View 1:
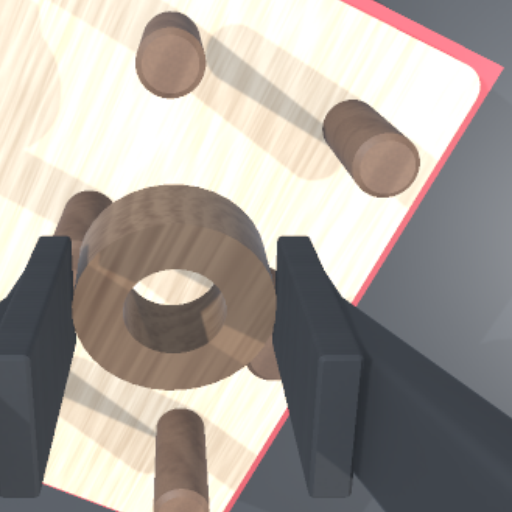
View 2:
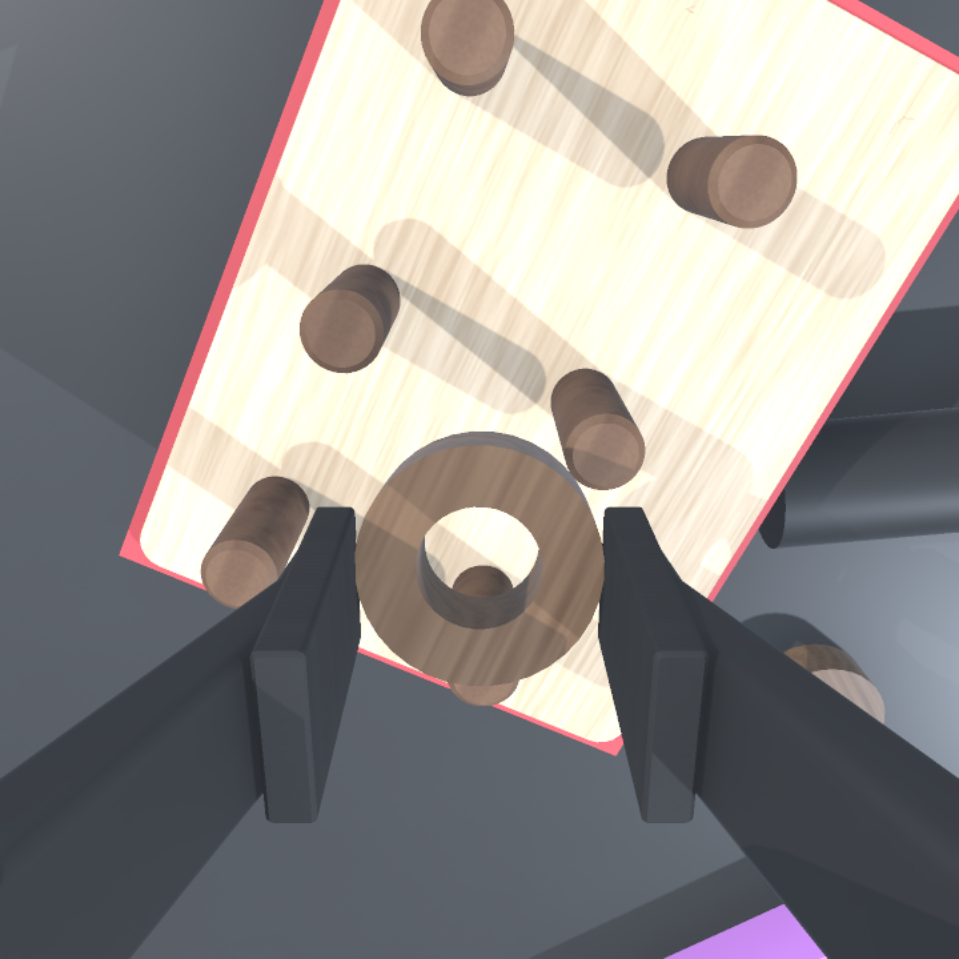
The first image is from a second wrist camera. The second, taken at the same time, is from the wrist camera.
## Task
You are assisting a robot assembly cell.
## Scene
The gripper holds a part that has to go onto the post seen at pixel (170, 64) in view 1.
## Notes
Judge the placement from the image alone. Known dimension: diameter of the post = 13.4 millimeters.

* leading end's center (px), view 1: (172, 266)
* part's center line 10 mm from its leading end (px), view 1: (174, 298)
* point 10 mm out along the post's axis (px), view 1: (170, 73)
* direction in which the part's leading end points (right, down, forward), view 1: [-0.03, -0.49, 0.87]
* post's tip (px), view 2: (483, 678)
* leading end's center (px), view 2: (481, 542)
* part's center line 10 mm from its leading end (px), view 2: (479, 560)
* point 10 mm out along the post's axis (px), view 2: (483, 710)
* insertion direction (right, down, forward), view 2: [0.00, -0.34, 0.94]
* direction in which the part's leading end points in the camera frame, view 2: [0.03, -0.19, 0.98]
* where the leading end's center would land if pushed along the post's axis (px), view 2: (481, 503)
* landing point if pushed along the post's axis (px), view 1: (172, 233)

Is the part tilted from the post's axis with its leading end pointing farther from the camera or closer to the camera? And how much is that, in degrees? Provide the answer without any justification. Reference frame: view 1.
9 degrees closer

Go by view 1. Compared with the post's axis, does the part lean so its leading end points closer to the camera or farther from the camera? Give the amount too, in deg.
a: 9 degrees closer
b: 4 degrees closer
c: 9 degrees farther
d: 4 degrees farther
a

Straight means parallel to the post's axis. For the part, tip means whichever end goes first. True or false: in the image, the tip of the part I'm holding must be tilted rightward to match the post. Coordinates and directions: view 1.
True

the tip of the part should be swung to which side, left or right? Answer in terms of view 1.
right

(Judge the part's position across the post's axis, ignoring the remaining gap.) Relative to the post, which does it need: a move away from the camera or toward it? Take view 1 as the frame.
toward

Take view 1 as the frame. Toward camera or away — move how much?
34.1 mm toward the camera.
